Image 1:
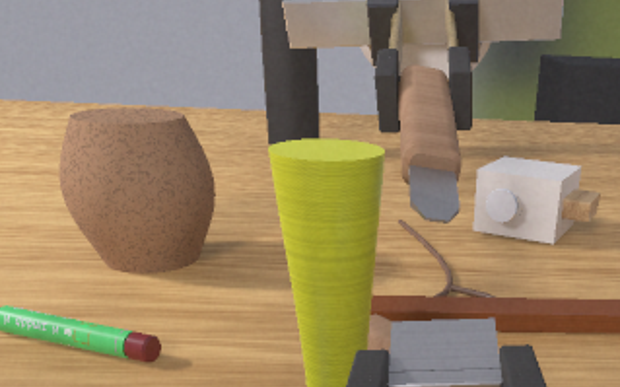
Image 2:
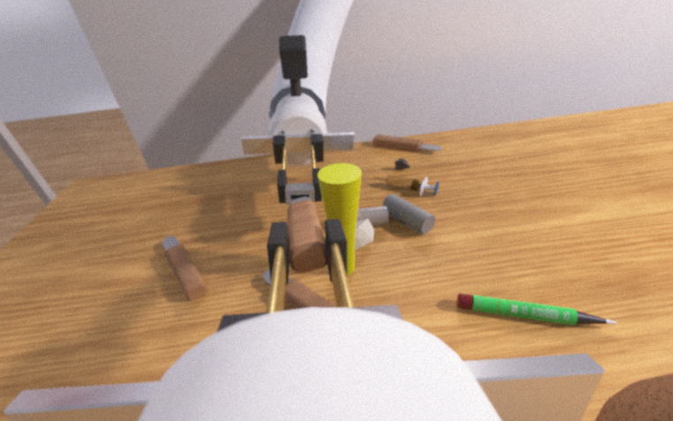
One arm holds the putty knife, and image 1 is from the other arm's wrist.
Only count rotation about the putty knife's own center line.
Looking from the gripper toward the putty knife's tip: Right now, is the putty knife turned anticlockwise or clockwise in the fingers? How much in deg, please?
13 degrees anticlockwise
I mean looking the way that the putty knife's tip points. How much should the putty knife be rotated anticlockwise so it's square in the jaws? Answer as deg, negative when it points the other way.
-13
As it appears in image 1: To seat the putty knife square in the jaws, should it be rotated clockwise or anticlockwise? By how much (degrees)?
13 degrees anticlockwise
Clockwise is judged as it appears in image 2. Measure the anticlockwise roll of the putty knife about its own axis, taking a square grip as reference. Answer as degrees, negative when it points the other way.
13
